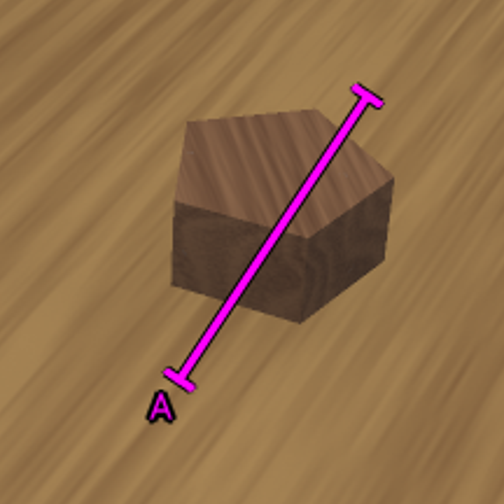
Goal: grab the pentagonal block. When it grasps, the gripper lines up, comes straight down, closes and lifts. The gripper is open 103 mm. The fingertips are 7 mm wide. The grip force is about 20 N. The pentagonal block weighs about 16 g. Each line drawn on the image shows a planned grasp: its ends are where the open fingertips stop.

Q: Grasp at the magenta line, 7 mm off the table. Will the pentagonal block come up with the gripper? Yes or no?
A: Yes
